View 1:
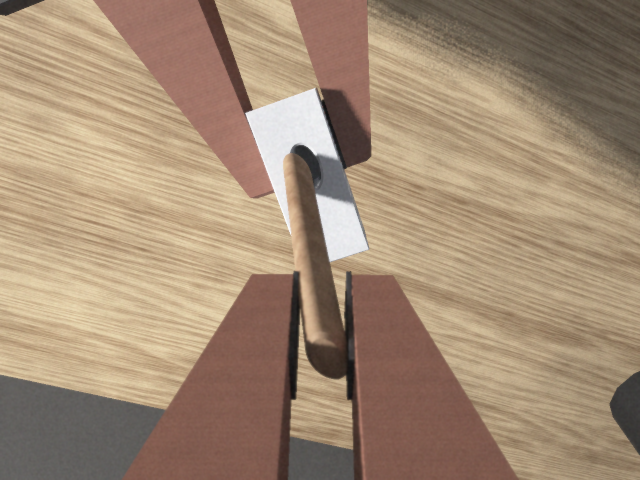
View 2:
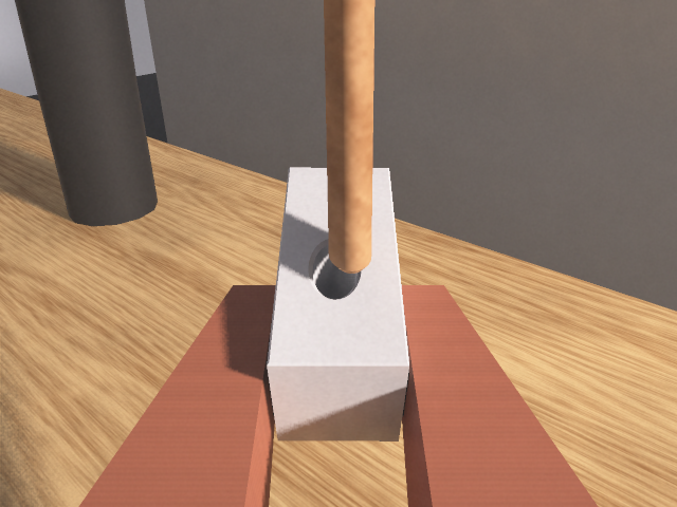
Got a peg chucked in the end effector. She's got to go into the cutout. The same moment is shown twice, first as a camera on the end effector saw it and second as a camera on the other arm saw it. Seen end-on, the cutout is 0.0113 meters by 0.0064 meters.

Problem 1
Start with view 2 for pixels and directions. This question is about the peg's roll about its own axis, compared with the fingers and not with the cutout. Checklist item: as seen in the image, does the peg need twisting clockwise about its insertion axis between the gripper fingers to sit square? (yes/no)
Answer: Yes

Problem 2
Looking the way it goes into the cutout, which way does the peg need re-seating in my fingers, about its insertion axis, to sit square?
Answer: Clockwise

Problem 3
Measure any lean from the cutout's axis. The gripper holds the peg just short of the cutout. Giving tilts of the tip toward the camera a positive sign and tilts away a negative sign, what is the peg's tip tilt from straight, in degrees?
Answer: +20°

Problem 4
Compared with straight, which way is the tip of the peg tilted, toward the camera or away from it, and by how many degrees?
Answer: Toward the camera, 20°

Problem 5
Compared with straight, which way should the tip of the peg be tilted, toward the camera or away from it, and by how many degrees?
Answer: Away from the camera, 20°

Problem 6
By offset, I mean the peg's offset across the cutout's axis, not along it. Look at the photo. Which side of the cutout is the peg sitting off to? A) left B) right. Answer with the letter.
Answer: B

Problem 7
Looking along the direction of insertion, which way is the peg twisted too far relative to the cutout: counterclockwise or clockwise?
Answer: counterclockwise

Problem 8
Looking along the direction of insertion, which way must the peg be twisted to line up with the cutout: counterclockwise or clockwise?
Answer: clockwise
